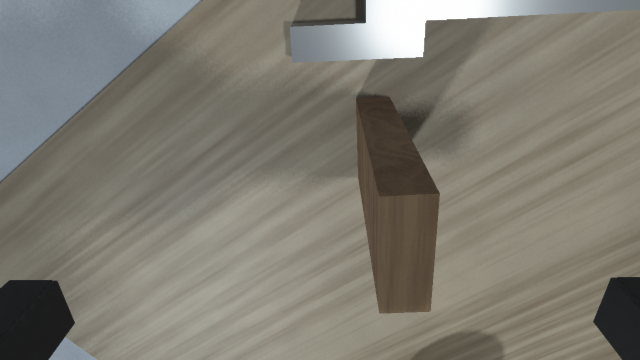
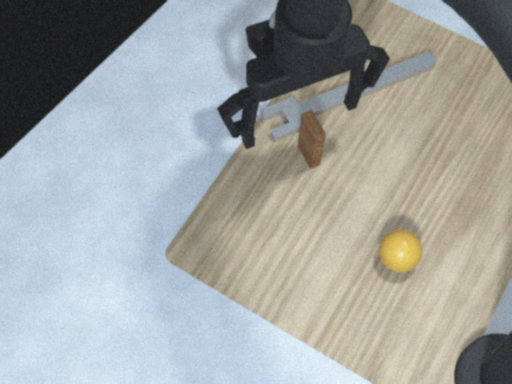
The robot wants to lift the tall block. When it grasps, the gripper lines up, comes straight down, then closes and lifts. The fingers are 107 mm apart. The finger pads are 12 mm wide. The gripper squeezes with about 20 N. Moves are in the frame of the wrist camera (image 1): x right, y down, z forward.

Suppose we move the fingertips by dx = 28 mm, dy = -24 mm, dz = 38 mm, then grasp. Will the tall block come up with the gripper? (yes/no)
yes

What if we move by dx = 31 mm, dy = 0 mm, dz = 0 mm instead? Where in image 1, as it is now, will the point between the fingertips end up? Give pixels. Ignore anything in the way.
(486, 300)
